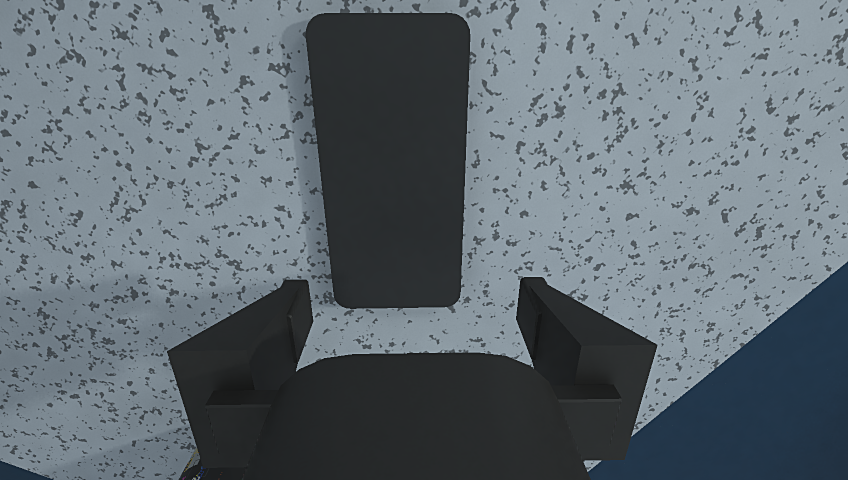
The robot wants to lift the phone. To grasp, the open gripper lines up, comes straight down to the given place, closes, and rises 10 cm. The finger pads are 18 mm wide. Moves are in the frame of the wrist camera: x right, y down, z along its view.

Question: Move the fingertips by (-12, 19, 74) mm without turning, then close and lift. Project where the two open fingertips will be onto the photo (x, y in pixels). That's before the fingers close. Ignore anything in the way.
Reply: (325, 316) and (468, 314)

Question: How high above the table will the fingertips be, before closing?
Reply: 7 mm

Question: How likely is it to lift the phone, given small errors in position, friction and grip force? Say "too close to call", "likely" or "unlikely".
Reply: unlikely
